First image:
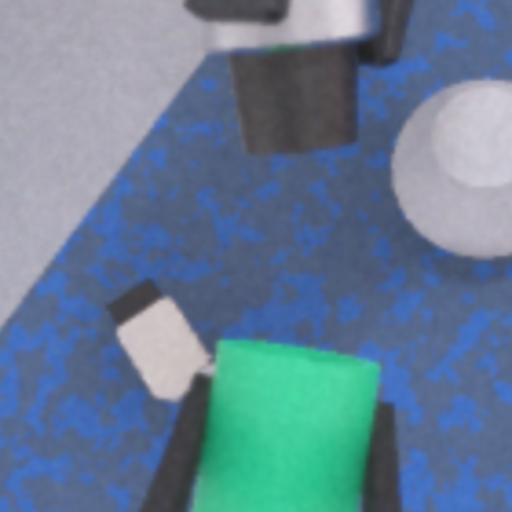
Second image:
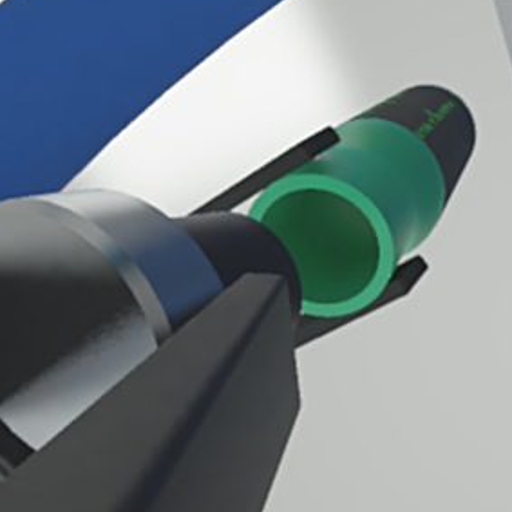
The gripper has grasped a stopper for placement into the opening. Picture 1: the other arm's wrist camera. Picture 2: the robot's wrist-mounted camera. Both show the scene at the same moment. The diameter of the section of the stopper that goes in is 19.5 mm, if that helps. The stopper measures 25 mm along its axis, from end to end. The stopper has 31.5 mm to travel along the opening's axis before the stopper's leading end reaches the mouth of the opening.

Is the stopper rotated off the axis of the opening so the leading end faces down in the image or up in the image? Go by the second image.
down

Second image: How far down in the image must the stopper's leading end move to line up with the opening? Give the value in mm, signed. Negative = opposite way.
5.3

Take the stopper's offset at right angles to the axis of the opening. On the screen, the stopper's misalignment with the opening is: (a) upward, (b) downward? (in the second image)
(a) upward

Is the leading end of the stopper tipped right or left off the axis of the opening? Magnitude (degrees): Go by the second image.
19° right

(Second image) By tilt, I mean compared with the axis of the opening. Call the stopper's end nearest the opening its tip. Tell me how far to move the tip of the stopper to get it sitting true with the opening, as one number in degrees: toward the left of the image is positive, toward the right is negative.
19°
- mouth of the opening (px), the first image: (299, 353)
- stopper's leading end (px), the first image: (301, 144)
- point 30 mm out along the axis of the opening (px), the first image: (329, 157)
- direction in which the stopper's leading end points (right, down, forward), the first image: [0.11, 0.97, 0.22]
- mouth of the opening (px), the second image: (318, 248)
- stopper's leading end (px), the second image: (240, 283)
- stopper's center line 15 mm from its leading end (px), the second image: (138, 318)
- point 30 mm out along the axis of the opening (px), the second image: (251, 318)
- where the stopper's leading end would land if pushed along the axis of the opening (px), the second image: (315, 217)
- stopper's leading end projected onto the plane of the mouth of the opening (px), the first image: (270, 347)

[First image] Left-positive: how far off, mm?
4.5 mm

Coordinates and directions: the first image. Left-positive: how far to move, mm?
-4.5 mm
